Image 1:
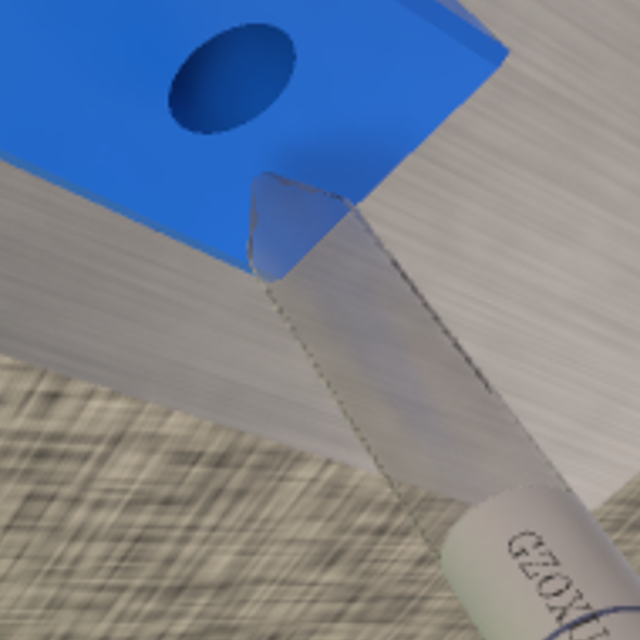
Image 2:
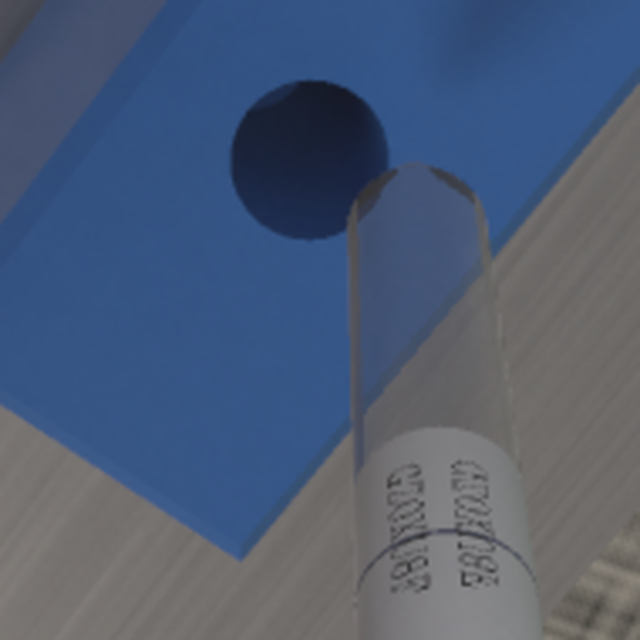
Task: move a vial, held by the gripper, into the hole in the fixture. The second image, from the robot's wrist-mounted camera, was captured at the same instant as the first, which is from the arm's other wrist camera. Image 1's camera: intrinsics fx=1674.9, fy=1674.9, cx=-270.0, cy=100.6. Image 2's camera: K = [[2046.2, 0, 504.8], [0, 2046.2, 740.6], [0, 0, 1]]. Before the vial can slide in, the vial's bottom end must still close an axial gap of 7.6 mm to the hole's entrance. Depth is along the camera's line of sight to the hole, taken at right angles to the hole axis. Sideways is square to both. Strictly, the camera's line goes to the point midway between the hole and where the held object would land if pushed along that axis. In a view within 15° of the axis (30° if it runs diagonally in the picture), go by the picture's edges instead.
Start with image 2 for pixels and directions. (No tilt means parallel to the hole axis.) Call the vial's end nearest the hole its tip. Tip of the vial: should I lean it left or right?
Left.
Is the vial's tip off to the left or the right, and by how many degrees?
The right, 12°
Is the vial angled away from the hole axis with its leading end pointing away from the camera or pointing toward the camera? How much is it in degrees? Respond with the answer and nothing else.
Toward, 3 degrees
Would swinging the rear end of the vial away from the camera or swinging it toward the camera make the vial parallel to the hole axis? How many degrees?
Toward, 3 degrees
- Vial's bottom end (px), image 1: (265, 183)
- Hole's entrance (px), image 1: (232, 80)
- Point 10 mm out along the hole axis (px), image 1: (284, 143)
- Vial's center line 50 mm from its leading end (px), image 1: (526, 559)
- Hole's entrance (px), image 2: (310, 161)
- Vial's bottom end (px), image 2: (413, 176)
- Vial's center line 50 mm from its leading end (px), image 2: (439, 516)
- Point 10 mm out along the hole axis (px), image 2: (329, 196)
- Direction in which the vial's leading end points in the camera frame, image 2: [-0.07, -0.65, 0.76]
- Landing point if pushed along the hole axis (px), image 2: (396, 151)
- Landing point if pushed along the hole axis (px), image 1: (227, 135)
